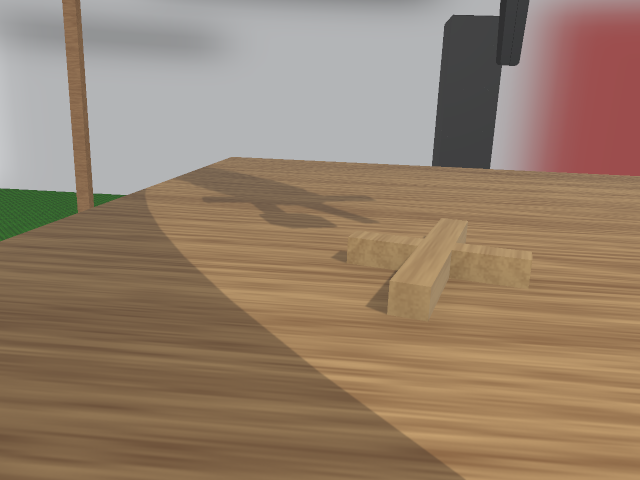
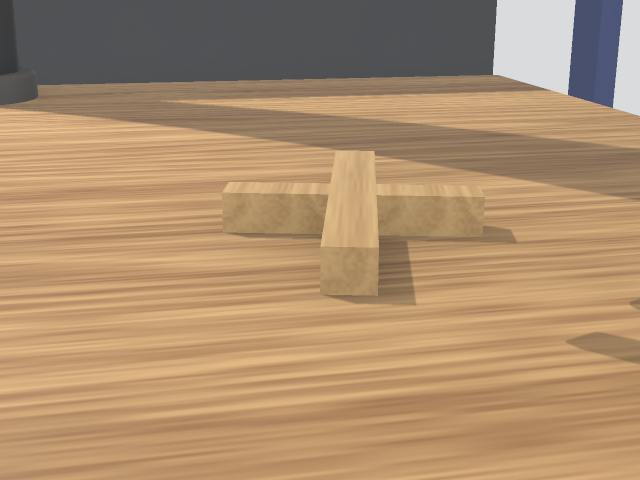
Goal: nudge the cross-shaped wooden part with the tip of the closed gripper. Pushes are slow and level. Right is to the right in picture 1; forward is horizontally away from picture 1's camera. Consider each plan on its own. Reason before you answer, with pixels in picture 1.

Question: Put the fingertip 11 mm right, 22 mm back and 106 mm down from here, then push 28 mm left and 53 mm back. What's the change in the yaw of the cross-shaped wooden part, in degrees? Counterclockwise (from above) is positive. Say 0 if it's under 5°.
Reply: Center of mass: [436, 257]
Path: [516, 251] to [497, 278]
Looking along the push, its line passes 38 mm left of the center of mass.
Pushing on the left turns it clockwise.
Answer: -33

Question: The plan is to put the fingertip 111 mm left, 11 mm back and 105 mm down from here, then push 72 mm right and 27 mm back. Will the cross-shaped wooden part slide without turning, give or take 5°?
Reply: Center of mass: [436, 257]
Path: [311, 237] to [439, 254]
Looking along the push, its line passes 1 mm right of the center of mass.
That leaves almost no lever to turn it.
Answer: Yes.

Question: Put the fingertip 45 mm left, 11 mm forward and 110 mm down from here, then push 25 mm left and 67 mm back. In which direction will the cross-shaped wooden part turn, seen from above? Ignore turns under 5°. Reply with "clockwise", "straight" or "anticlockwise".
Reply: Center of mass: [436, 257]
Path: [412, 240] to [386, 269]
Looking along the push, its line passes 22 mm right of the center of mass.
Pushing on the right turns it counterclockwise.
Answer: anticlockwise

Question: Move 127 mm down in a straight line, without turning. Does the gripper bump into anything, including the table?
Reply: Path of the gripper's tip: [507, 65] to [482, 273]
Height above the table: 115 mm to -12 mm
After 117 mm, a finger hits the table at [482, 255].
Answer: Yes.

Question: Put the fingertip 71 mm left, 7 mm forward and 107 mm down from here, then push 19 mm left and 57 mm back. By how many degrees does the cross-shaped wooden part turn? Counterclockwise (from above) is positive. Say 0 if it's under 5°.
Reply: Center of mass: [436, 257]
Path: [373, 235] to [349, 259]
Looking along the push, its line passes 44 mm right of the center of mass.
Pushing on the right turns it counterclockwise.
Answer: 32
